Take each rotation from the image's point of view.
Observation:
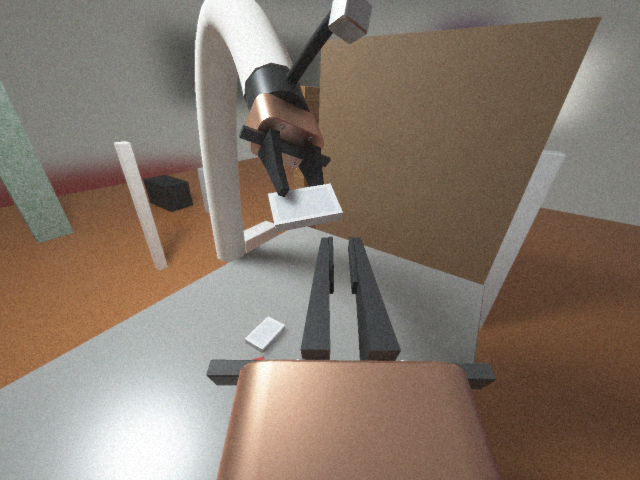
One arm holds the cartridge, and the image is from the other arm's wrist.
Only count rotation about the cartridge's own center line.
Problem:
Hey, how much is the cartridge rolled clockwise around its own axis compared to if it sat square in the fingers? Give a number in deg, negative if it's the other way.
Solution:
-31

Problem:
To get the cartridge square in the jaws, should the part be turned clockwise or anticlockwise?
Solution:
Clockwise
